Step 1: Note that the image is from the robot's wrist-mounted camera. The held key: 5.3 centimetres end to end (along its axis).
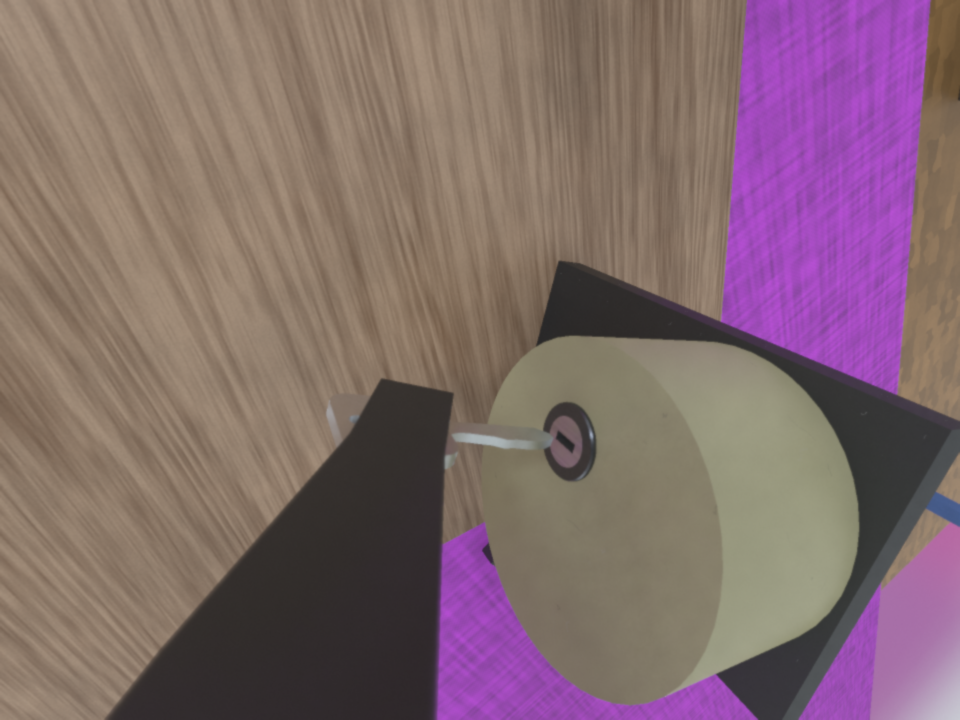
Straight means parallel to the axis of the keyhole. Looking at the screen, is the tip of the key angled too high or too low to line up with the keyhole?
Too low
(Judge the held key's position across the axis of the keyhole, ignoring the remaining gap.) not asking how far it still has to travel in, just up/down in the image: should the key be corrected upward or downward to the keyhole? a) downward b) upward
a
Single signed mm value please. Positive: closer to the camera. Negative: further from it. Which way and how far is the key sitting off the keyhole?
2.3
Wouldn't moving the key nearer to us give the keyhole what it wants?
No
